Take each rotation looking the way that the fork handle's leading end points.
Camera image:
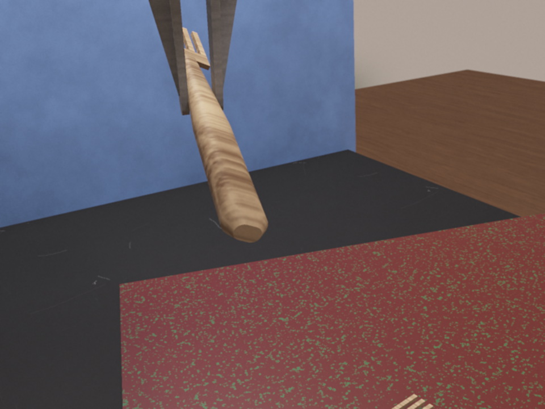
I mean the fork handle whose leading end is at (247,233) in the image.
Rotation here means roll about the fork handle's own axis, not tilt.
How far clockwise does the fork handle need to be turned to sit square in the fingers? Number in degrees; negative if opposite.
28
